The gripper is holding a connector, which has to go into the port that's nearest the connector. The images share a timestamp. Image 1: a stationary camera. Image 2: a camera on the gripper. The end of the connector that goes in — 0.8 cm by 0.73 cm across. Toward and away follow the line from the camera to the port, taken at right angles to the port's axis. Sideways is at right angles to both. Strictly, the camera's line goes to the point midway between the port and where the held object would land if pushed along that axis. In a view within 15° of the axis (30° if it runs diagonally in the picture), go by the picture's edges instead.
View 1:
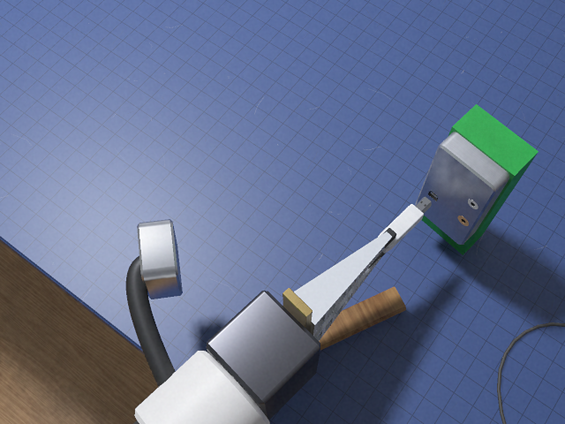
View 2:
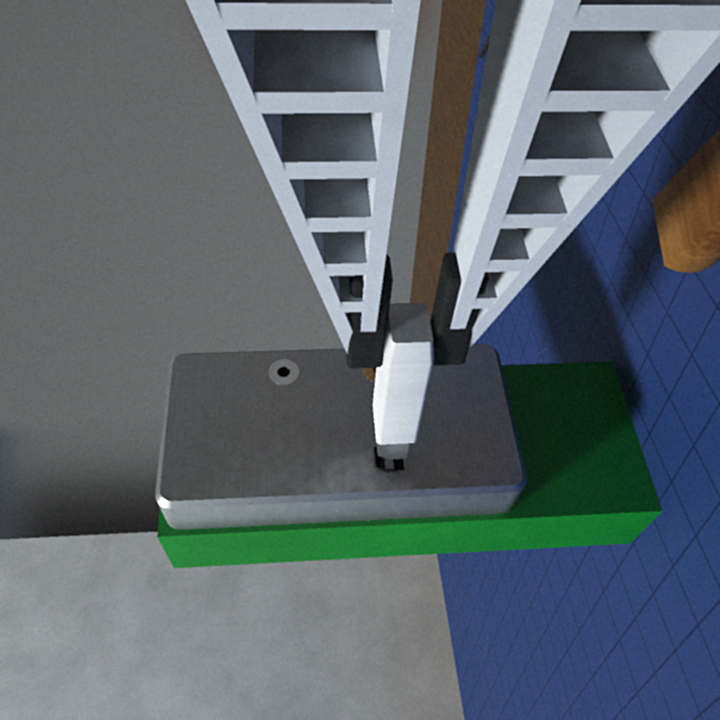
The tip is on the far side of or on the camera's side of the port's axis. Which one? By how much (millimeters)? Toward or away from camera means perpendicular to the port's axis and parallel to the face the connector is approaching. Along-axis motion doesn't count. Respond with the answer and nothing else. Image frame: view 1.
0.1 mm to the far side
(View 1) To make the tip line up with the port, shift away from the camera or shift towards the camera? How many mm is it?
0.1 mm towards
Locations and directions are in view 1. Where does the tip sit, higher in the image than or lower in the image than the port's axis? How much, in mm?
0.2 mm higher
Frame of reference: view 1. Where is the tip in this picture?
(427, 201)
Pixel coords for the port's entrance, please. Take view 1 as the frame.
(433, 195)
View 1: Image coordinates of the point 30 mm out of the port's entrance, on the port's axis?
(406, 221)
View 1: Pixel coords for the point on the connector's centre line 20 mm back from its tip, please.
(409, 218)
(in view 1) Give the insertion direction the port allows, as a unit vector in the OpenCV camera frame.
[0.71, -0.64, 0.29]
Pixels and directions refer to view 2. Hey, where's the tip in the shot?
(390, 445)
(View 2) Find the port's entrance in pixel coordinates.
(388, 456)
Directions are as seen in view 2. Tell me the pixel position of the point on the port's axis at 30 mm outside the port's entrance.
(398, 397)
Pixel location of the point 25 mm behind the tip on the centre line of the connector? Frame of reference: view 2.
(398, 394)
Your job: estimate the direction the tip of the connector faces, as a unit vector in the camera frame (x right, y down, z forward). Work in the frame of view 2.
[-0.04, 0.58, 0.82]
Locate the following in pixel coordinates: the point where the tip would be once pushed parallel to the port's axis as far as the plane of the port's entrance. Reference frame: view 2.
(389, 457)
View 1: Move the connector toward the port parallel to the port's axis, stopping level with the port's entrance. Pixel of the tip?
(433, 195)
